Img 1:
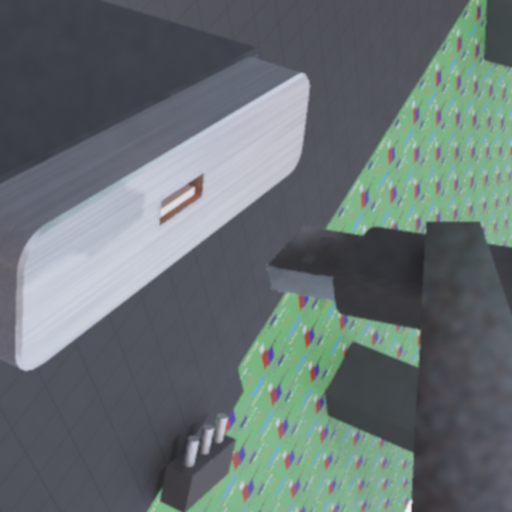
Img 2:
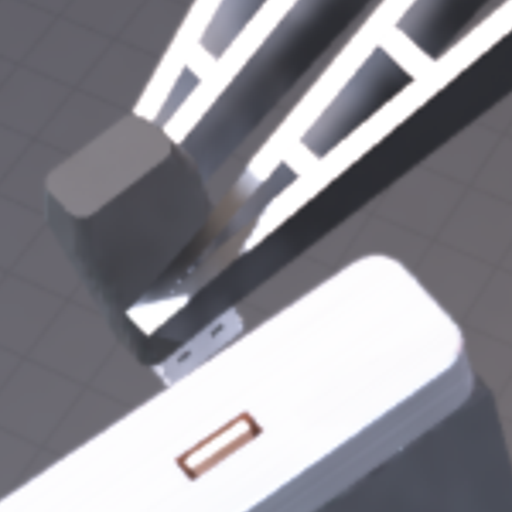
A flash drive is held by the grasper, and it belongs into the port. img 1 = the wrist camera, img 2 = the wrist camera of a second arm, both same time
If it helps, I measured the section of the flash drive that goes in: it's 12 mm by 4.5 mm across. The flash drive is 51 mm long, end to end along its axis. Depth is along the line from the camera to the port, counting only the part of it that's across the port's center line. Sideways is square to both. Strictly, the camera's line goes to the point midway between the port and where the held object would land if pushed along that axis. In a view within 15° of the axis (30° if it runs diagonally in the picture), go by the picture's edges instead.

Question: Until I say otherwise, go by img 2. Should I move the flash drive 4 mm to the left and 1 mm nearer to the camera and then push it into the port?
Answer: No. Swing the flash drive's tail end 11.6° further from the camera, pivoting on its leading end. Turn it 5.4° clockwise, as seen from its tail end. Then make that move, and guide it straight in.
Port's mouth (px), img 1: (182, 198)
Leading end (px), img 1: (286, 256)
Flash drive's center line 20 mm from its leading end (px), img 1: (403, 276)
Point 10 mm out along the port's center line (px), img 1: (232, 217)
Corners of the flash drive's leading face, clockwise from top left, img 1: (302, 224), (306, 248), (269, 290), (265, 264)
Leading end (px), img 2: (196, 346)
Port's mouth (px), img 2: (219, 445)
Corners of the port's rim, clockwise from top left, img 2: (172, 459), (246, 408), (266, 432), (191, 484)
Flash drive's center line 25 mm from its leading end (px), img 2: (159, 269)
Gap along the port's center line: 23 mm
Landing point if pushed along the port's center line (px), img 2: (242, 426)
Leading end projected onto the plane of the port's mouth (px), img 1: (167, 210)
